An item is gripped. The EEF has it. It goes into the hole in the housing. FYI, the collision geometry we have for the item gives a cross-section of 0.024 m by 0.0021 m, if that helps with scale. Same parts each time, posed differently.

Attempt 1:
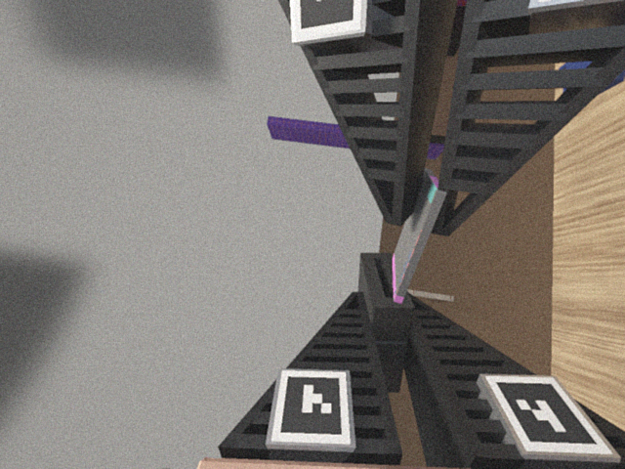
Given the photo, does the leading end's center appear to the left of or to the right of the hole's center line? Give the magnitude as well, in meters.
0.0042 m right
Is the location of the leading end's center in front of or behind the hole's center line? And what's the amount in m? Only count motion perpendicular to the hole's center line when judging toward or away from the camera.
0.0120 m in front
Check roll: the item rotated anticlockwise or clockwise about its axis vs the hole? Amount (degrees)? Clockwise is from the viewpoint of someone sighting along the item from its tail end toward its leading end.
11° clockwise
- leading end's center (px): (396, 278)
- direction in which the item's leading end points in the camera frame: [-0.17, 0.87, 0.46]
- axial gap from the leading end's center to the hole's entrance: 0.0075 m

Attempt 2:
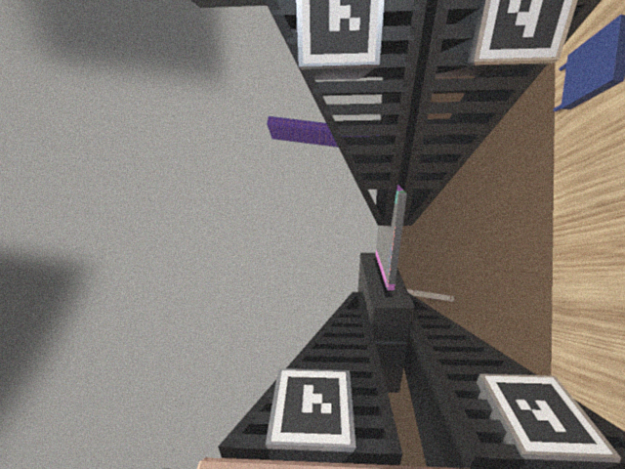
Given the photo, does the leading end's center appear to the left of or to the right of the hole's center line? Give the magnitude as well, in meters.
0.0000 m
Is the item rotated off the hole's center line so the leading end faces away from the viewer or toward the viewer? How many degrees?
0°
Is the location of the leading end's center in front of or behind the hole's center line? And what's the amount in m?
0.0000 m
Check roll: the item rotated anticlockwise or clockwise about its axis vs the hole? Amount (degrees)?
0°
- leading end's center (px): (383, 270)
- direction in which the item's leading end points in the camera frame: [0.02, 0.91, 0.42]
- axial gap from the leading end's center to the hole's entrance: 0.0024 m

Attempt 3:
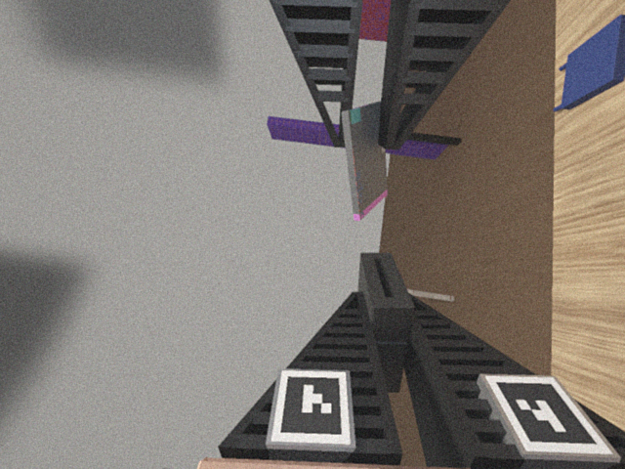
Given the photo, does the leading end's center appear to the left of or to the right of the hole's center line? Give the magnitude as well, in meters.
0.0058 m left
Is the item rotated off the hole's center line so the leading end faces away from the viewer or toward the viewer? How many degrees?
3° away
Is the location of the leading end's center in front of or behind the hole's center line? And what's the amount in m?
0.0046 m behind
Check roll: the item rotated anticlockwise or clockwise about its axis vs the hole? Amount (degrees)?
32° clockwise
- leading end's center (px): (372, 206)
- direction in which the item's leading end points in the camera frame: [0.17, 0.89, 0.43]
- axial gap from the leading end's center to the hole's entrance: 0.0244 m

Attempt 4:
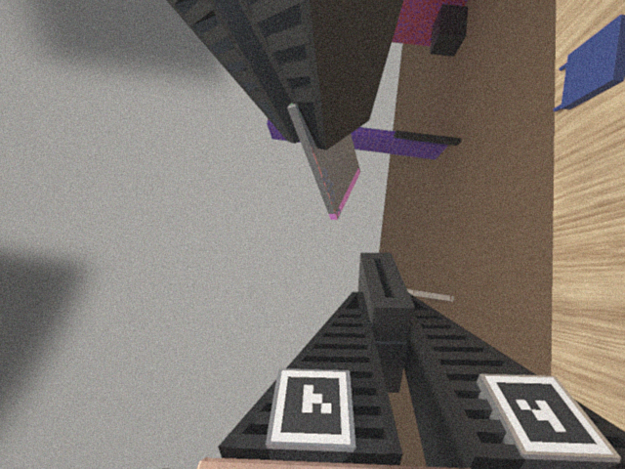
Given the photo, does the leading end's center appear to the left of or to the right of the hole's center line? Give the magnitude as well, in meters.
0.0136 m left
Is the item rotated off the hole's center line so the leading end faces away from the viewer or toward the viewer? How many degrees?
18° away
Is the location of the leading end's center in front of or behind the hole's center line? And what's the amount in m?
0.0052 m in front
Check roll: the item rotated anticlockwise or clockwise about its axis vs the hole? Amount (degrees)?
24° clockwise
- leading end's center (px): (347, 194)
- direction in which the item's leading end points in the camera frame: [0.33, 0.72, 0.61]
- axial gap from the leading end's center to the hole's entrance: 0.0314 m

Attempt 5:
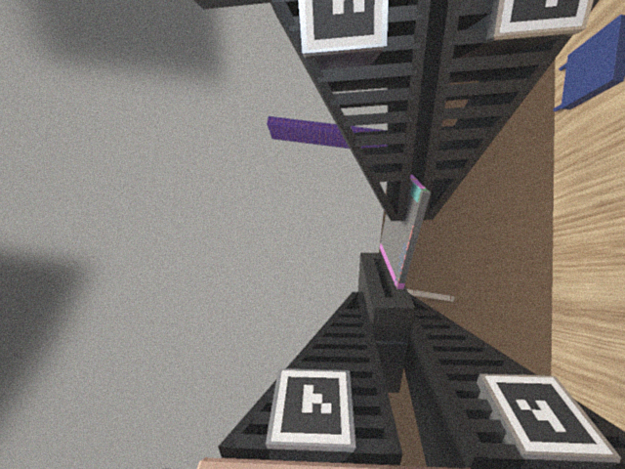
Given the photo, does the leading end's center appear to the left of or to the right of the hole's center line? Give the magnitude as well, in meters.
0.0019 m right
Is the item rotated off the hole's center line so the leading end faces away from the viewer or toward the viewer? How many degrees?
3° away
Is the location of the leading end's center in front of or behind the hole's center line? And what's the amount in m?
0.0014 m in front
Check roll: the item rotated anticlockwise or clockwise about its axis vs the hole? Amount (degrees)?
3° anticlockwise
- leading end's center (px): (390, 266)
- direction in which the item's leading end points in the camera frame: [-0.06, 0.87, 0.50]
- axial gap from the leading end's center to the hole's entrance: 0.0053 m

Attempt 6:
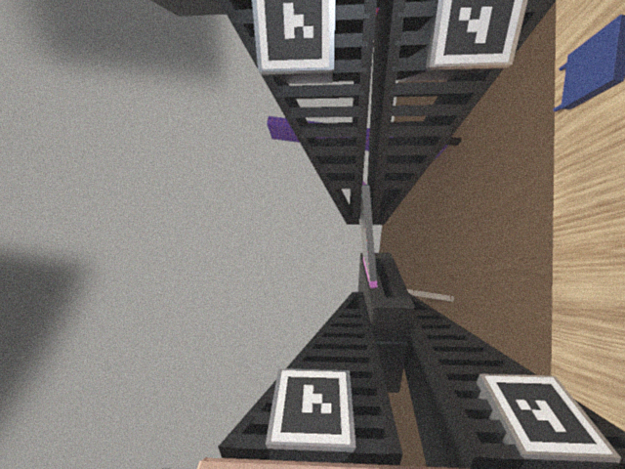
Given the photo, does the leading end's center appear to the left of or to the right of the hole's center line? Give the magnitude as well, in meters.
0.0048 m left
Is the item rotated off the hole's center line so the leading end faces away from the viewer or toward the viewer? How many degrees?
8° toward
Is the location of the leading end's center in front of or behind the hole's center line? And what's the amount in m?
0.0023 m in front
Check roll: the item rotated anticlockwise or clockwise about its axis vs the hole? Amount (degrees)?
2° clockwise
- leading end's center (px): (369, 272)
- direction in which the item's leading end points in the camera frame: [0.13, 0.96, 0.26]
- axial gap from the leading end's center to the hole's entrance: 0.0021 m

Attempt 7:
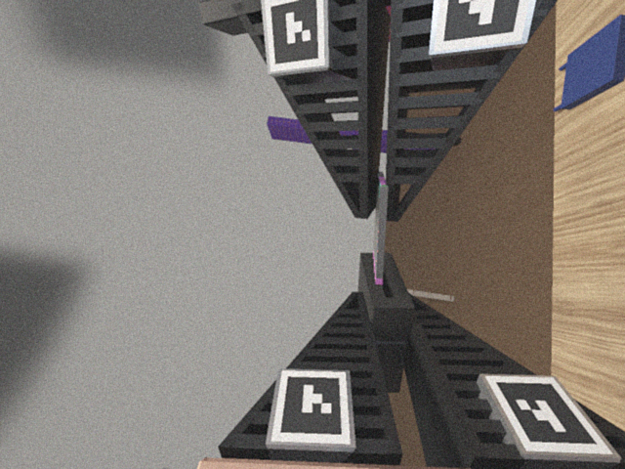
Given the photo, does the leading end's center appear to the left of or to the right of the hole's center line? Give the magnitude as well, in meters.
0.0024 m left
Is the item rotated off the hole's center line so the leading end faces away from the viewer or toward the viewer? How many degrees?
2° toward
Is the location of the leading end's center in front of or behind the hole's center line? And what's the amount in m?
0.0007 m behind
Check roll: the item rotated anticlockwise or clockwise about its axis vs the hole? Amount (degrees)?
7° clockwise
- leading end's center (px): (377, 266)
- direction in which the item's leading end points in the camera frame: [0.04, 0.92, 0.38]
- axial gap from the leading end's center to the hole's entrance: 0.0030 m

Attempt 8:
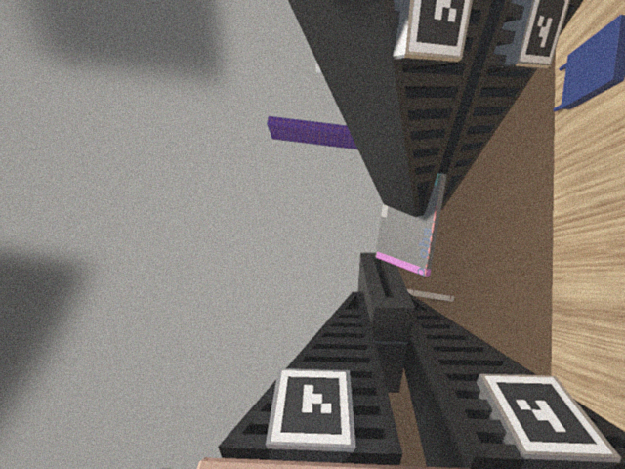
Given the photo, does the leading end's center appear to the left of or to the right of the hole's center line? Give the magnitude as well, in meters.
0.0052 m right
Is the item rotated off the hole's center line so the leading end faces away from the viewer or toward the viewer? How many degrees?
17° toward
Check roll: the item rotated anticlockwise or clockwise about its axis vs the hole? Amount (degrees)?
29° anticlockwise
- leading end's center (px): (399, 265)
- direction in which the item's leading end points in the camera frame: [-0.10, 0.98, 0.16]
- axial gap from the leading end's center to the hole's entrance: 0.0043 m
